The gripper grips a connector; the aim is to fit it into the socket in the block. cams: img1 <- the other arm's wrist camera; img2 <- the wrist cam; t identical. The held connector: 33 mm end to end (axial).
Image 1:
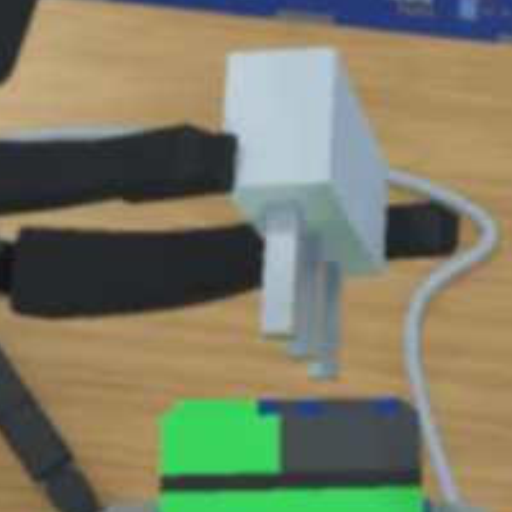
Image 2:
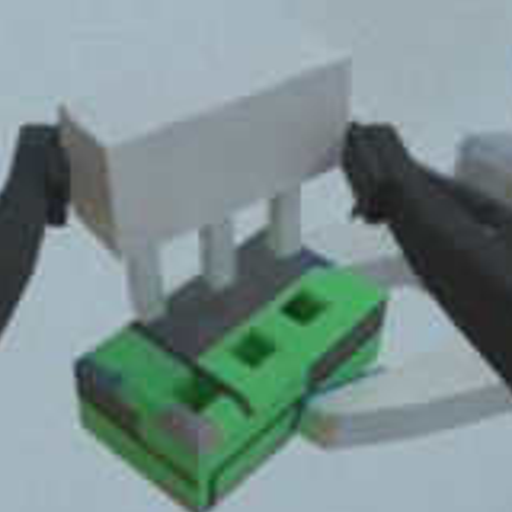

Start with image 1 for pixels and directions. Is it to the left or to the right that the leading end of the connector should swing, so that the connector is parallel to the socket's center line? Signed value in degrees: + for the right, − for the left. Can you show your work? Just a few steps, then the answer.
Leading end at (303, 359)
30 mm back along its center line: (315, 137)
If it were straight, that would be at (300, 137)
The difference has a component of 14.5 px to the right
At about 7.58 px/mm, that's 14.5 / 7.58 = 1.9 mm
Its rear end leans asin(1.9 / 30) = 4° that way, so its leading end points to the left
Answer: 4
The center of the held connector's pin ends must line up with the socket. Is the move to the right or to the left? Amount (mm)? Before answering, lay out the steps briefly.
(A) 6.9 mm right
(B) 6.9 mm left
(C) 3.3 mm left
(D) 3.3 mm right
Leading end at (303, 359), socket at (248, 436)
Gap along the axis ≈ 9.5 mm
Pushed straight in, it lands at (304, 434)
Its miss has a component of 56.2 px to the right
Scale that way ≈ 8.14 px/mm
Offset = 56.2 / 8.14 = 6.9 mm
Answer: B
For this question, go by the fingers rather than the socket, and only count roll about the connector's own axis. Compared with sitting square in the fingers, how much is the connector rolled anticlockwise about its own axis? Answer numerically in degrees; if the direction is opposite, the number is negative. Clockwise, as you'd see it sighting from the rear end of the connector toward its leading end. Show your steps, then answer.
Across its leading end, its midline runs from (289, 359) to (317, 359)
Square in the fingers, that would run from (293, 361) to (314, 357)
So it's rolled about 30° anticlockwise
Answer: 30
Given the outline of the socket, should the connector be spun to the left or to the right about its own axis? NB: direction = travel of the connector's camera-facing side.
right
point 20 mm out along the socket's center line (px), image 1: (248, 280)
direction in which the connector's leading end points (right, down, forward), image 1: [-0.03, 0.96, -0.26]
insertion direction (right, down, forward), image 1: [0.03, 0.96, -0.26]
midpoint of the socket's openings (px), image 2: (251, 347)
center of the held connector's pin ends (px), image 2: (218, 279)
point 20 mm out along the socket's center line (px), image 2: (256, 246)
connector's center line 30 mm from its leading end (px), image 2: (209, 102)
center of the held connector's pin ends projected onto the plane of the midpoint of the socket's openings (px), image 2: (217, 325)
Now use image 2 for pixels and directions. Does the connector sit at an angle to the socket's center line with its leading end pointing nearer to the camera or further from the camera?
nearer
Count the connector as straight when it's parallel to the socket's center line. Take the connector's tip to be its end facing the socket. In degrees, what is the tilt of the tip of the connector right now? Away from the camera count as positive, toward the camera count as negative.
-3°
